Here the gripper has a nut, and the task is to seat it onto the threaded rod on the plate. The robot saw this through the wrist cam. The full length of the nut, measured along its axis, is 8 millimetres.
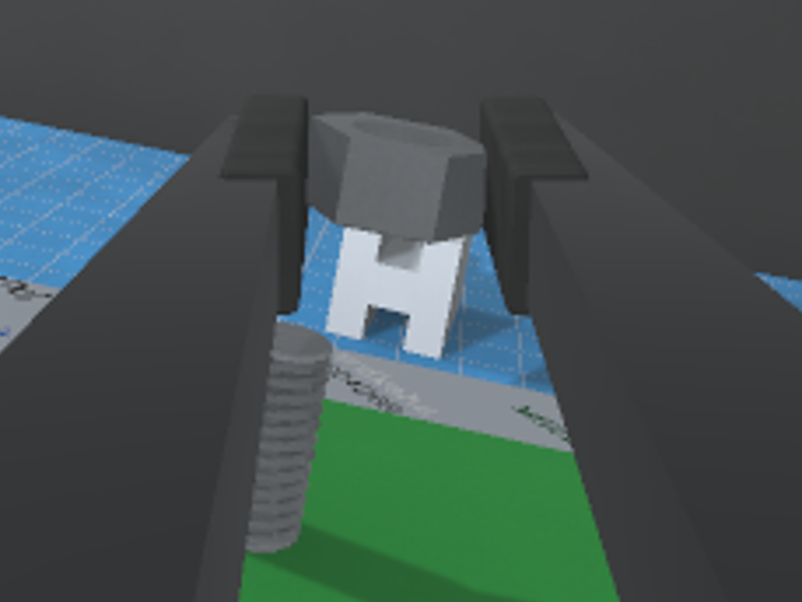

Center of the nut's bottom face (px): x=388, y=216
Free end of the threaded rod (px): x=286, y=337
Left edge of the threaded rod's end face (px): x=238, y=328
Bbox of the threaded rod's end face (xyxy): [238, 319, 333, 356]
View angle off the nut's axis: 77 degrees
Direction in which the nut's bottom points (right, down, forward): [-0.18, 0.98, 0.09]
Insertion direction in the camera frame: [-0.18, 0.98, 0.09]
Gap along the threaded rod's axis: 13.4 mm
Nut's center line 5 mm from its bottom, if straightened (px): x=397, y=167
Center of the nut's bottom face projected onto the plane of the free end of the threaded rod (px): x=363, y=345
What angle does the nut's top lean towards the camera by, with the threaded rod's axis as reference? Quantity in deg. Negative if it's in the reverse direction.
0
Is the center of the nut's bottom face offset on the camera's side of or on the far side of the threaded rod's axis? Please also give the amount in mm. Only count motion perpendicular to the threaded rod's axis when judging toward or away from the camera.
2.0 mm to the far side
